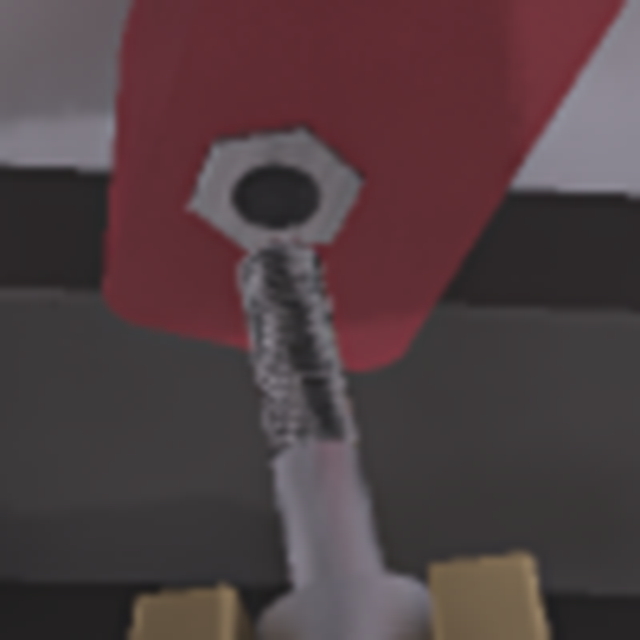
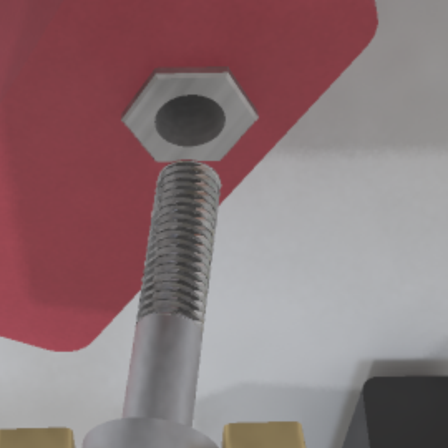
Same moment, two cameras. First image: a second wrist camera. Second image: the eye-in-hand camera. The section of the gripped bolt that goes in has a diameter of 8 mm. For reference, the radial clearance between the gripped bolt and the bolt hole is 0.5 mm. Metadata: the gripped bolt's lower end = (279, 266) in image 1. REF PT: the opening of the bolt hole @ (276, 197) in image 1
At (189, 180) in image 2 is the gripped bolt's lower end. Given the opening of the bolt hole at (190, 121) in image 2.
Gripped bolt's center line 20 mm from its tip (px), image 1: (311, 436)
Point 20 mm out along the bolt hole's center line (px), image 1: (276, 360)
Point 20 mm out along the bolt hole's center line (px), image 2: (196, 246)
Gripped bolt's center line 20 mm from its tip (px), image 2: (171, 311)
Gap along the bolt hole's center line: 9 mm
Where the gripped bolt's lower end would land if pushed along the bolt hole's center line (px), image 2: (186, 124)
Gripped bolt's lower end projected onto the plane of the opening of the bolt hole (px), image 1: (279, 193)
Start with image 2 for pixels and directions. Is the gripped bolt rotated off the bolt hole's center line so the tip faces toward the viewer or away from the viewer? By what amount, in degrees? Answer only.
1 degree away
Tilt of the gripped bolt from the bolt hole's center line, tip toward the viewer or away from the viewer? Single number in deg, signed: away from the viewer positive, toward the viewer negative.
+1
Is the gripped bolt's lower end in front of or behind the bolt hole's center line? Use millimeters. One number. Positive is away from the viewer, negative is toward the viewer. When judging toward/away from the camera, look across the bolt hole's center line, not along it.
0
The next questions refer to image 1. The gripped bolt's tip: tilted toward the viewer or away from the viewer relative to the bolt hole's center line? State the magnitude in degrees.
1 degree away
